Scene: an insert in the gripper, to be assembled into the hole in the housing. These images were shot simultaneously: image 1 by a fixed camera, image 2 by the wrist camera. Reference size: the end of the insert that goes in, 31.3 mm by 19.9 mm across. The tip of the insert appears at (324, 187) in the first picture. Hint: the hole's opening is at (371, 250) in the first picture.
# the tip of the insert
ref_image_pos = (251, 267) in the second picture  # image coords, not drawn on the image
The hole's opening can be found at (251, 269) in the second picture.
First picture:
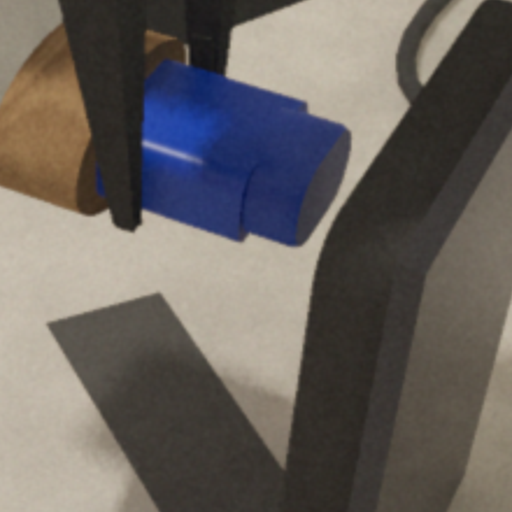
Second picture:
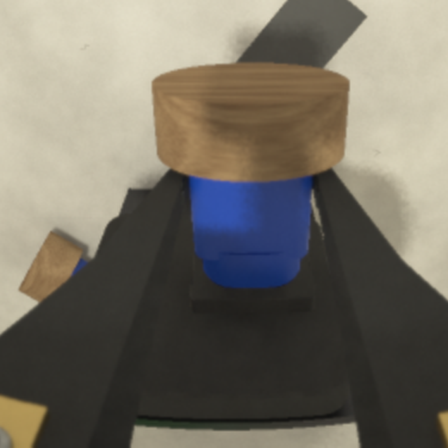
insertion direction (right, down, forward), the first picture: [0.89, 0.34, -0.31]
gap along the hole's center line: 0.012 m
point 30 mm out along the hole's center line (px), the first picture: (240, 207)

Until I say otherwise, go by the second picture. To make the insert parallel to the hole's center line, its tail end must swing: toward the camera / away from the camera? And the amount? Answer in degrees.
0°

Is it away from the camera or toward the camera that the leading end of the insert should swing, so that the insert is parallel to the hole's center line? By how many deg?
0°
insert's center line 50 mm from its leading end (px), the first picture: (109, 118)

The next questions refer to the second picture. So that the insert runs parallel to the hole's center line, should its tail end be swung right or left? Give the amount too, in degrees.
0°
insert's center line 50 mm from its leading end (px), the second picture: (250, 132)
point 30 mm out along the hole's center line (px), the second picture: (251, 202)
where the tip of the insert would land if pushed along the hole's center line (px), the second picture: (251, 292)
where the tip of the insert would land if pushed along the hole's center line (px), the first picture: (378, 205)

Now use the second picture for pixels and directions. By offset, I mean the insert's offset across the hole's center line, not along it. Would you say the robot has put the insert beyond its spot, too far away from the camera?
No

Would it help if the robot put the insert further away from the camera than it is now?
Yes

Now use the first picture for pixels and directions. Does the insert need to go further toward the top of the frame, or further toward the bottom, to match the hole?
Further toward the bottom

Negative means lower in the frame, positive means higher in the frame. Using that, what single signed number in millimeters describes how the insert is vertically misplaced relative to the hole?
+9 mm
